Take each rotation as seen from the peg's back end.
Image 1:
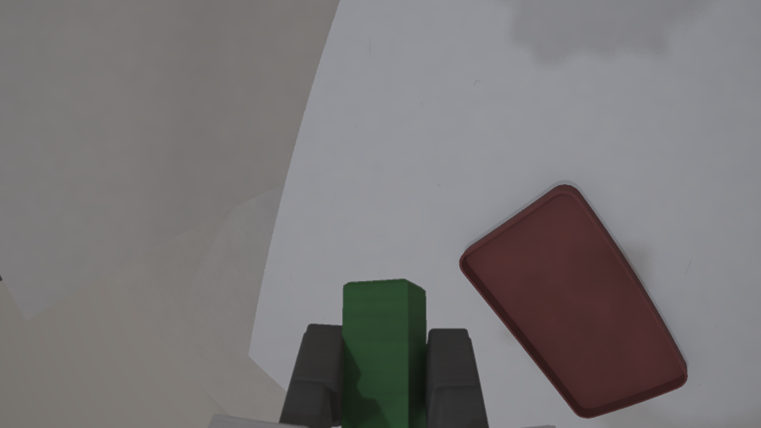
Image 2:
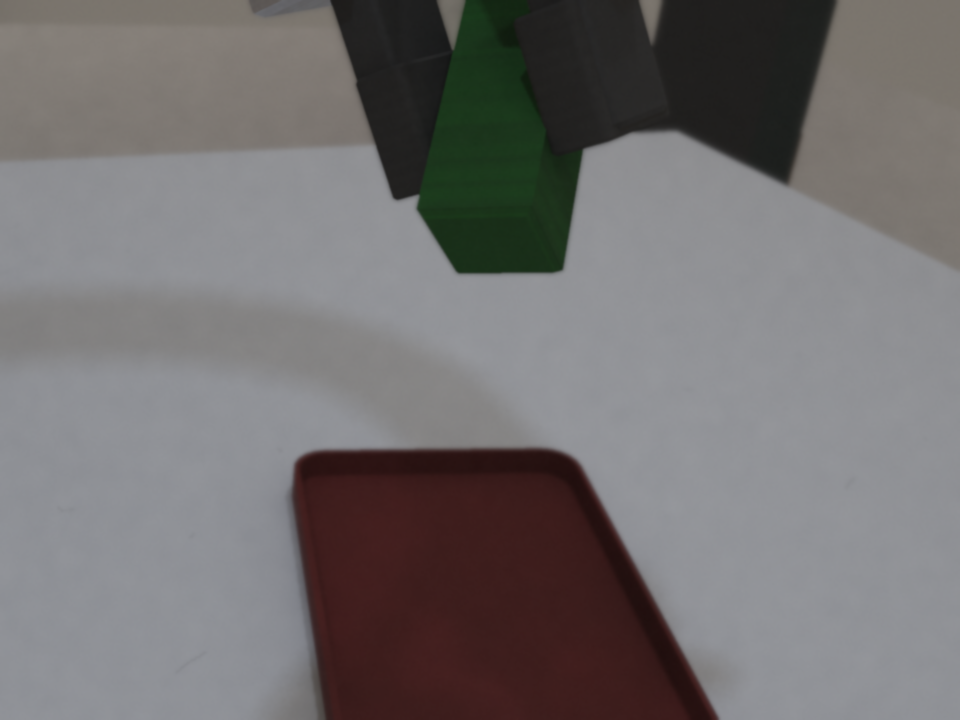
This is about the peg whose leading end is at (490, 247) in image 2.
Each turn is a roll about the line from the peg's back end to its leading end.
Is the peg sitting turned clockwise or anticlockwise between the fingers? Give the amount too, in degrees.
Anticlockwise, 20 degrees
